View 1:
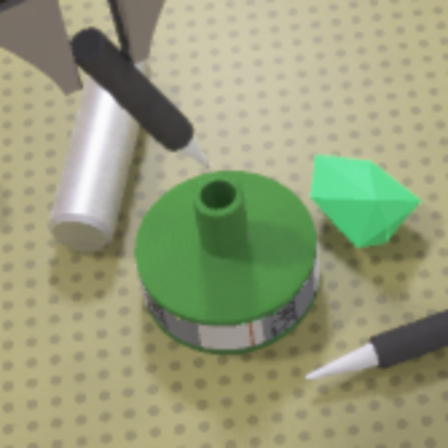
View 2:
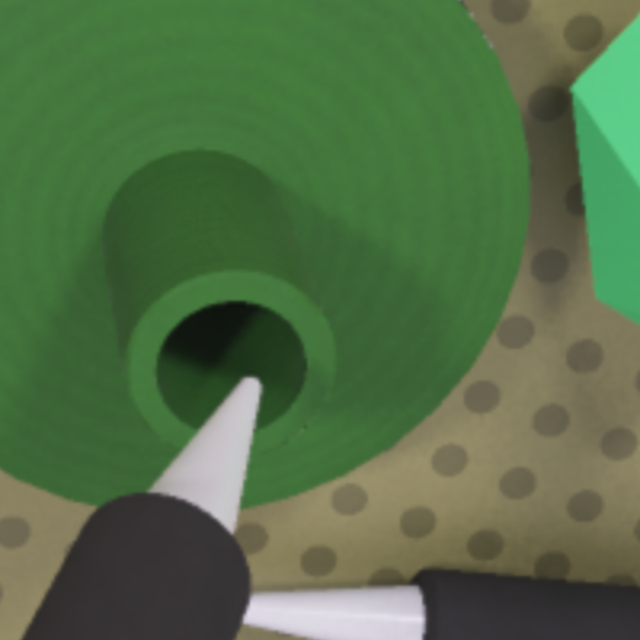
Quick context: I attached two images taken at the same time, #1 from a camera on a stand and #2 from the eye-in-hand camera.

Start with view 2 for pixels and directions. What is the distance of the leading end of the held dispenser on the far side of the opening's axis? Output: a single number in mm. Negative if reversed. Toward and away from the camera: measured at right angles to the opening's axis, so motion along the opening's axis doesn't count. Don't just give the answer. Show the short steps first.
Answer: View 2: tip at (250, 386), opening at (231, 369)
View 1: tip at (208, 165), opening at (218, 195)
Let g be the gap along the axis, d the offset away from view 2's camera, and s the offset to the right in view 2
s ≈ 1.1 mm
In view 2 it looks 1.6 mm out along the axis: 0.49 g + 0.87 d - 0.01 s = 1.6
In view 1 it looks 10.0 mm out along the axis: 0.59 g - 0.67 d + 0.46 s = 10.0
Solving: g = 11.1 mm, d = -4.4 mm
Answer: -4.4
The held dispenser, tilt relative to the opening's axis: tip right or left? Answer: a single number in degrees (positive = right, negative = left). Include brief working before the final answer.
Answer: Tip at (250, 386)
20 mm back along its center line: (182, 530)
If it were straight, that would be at (291, 532)
The difference has a component of 105.4 px left
At about 15.05 px/mm, that's 105.4 / 15.05 = 7.0 mm
Its back end leans asin(7.0 / 20) = 20° that way, so its tip points right
Answer: +20
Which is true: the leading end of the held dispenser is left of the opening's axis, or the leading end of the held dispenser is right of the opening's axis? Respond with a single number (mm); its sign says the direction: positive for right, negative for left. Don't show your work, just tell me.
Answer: +1.1
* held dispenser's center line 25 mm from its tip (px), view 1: (177, 134)
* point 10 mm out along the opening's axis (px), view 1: (215, 177)
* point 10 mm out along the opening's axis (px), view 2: (248, 432)
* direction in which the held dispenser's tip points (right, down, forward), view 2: [0.32, -0.34, 0.88]
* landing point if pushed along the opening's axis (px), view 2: (231, 318)
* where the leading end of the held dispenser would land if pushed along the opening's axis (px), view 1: (211, 185)
